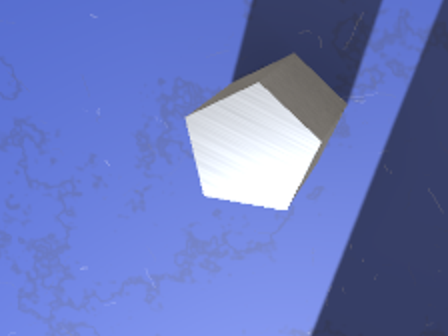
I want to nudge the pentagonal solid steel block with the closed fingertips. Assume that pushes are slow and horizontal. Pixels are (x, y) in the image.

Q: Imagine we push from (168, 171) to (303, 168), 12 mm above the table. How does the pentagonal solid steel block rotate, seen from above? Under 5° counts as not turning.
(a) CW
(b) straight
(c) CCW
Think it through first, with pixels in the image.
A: In the image, it goes mostly right.
The center of mass is at (270, 129). Projected to the push's height, it's at (277, 122).
The push's line passes below the center of mass.
Pushing right, below the center of mass, turns it counterclockwise.
Answer: c
